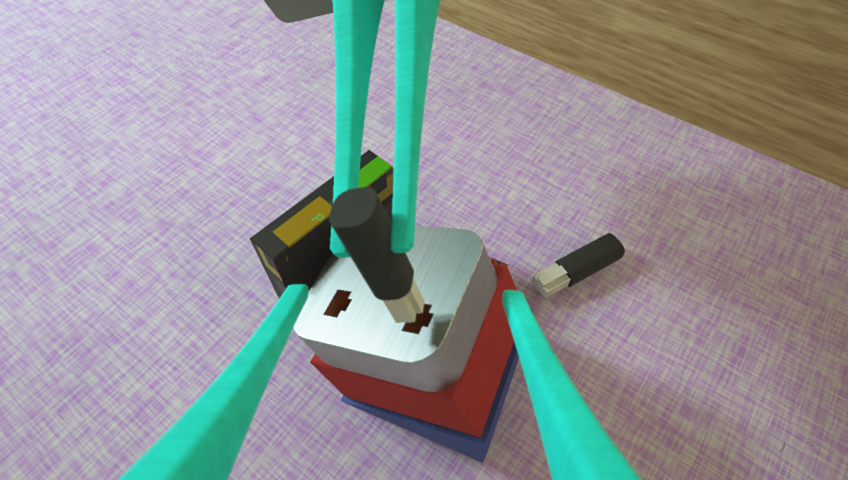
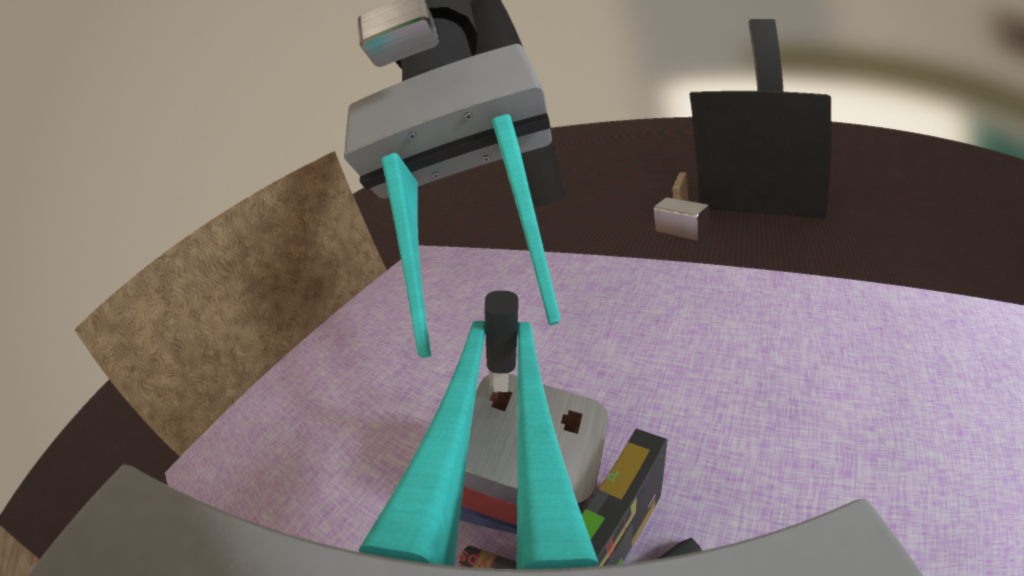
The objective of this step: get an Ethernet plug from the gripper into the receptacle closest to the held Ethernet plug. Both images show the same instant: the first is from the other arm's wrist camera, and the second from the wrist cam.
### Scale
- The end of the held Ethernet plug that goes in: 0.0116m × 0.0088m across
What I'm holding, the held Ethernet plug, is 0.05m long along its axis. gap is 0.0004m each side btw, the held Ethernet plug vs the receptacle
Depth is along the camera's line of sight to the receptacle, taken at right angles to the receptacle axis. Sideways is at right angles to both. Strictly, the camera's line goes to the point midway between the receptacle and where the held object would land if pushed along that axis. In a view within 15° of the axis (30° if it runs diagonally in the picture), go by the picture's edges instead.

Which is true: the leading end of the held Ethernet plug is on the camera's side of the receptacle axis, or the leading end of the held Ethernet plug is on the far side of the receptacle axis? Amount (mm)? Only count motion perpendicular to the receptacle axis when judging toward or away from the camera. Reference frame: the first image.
Camera's side, 3.2 mm
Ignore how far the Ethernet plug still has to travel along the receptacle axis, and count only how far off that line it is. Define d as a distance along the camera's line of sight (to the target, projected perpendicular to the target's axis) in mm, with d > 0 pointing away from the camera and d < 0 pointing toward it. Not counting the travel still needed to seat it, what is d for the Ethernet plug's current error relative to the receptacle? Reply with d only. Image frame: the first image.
-3.2
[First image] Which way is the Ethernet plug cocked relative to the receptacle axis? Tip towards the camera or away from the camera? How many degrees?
Away, 4°
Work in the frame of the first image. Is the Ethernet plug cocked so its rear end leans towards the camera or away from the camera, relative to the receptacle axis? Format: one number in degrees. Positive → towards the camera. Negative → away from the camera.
4
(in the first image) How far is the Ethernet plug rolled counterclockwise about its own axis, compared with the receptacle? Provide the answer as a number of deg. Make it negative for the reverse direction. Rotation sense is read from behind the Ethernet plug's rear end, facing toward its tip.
17
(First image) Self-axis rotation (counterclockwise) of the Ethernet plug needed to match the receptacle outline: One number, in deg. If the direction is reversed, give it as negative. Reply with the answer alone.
-17
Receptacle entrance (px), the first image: (416, 317)
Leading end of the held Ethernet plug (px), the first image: (408, 307)
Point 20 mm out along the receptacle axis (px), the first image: (394, 284)
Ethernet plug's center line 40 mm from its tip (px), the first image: (365, 230)
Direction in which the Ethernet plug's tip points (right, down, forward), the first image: [0.28, 0.63, 0.72]
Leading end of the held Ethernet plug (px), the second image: (501, 382)
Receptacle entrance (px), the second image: (501, 399)
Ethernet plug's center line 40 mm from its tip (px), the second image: (501, 321)
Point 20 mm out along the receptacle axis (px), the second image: (506, 375)
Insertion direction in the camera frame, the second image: [-0.11, 0.77, 0.63]
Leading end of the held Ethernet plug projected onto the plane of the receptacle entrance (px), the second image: (499, 394)
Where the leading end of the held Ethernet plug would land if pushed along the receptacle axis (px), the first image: (419, 324)
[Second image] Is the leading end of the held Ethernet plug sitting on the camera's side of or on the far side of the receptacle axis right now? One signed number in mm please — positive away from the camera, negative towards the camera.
2.8
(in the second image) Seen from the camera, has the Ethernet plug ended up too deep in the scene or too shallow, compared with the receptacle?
Too deep
